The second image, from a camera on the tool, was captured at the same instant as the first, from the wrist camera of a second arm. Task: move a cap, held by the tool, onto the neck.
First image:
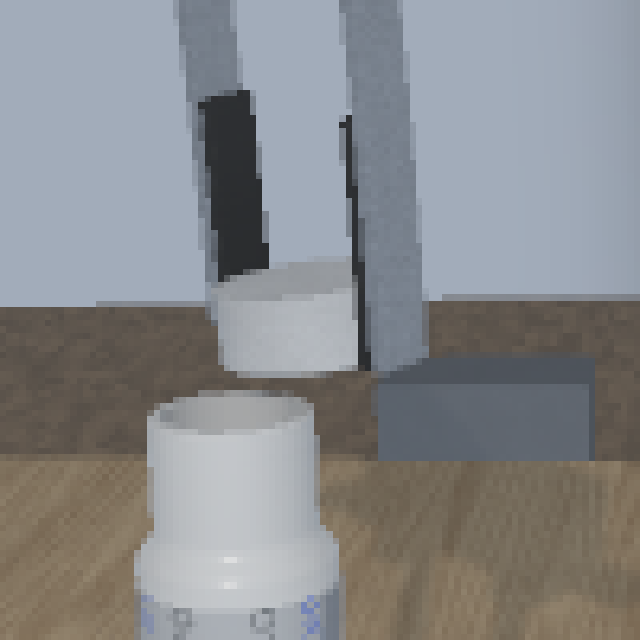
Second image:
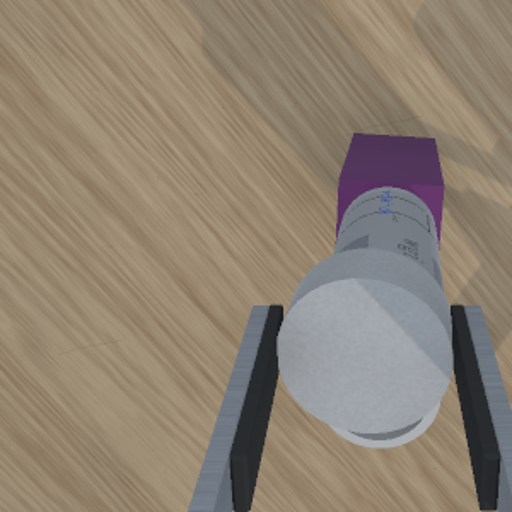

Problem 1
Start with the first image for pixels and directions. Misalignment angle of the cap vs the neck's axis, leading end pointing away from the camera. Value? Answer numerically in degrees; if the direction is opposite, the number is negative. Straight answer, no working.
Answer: -1
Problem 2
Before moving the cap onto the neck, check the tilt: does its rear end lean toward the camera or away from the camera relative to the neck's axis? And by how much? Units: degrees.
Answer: Away, 1°
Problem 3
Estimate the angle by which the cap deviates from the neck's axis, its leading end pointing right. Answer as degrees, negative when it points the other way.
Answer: 4
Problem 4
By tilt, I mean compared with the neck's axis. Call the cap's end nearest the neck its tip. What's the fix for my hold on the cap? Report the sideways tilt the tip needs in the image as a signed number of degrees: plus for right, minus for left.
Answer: -4°
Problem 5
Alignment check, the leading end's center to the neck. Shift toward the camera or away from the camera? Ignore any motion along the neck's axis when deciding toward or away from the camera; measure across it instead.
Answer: Toward
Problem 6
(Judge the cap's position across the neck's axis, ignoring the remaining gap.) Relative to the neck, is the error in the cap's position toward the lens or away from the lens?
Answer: Away from the lens
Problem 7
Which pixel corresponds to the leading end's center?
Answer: (317, 352)
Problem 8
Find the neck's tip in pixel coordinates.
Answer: (229, 411)
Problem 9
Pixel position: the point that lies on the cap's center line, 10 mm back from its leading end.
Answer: (309, 287)
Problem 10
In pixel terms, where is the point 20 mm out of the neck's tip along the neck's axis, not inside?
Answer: (220, 277)
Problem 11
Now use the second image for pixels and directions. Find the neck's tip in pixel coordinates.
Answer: (377, 395)
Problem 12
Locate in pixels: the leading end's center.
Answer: (370, 321)
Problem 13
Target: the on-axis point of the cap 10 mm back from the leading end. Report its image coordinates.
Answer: (364, 353)
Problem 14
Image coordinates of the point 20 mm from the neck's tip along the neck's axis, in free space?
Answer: (373, 467)
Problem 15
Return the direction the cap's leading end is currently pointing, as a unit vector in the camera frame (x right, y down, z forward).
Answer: [0.10, -0.27, 0.96]
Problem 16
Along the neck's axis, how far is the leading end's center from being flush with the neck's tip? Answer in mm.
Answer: 5 mm
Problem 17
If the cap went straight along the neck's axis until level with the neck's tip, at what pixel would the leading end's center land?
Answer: (371, 308)
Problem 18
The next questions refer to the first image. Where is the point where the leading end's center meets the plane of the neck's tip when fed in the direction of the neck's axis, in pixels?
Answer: (319, 385)
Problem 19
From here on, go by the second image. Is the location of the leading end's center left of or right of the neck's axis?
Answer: Left
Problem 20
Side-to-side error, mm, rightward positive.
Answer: -2 mm
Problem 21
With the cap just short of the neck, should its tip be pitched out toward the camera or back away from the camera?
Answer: Back away from the camera
